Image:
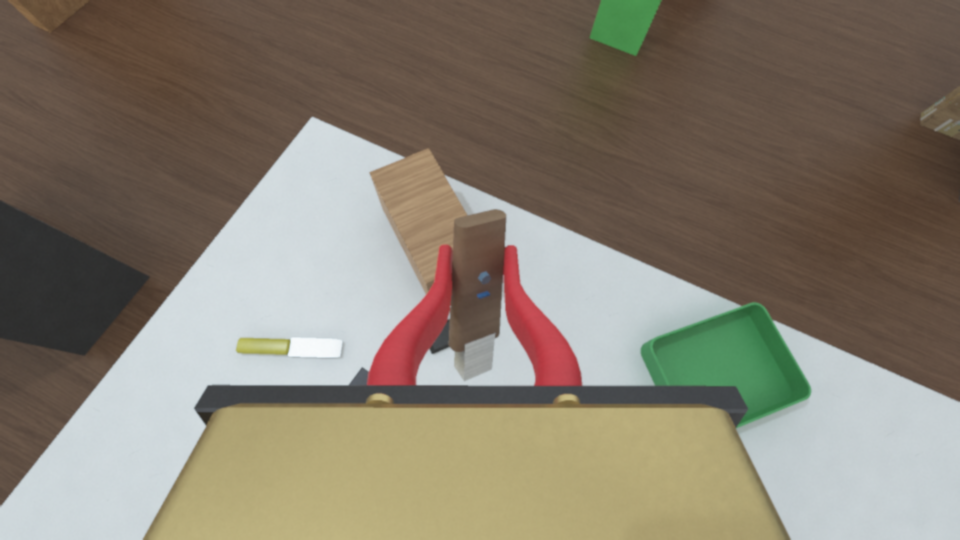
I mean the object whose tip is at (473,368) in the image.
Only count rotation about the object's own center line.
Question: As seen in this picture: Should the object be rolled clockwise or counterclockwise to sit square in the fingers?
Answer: Clockwise

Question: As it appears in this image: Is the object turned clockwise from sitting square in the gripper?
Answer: No

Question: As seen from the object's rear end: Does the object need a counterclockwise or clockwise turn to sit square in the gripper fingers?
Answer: Clockwise
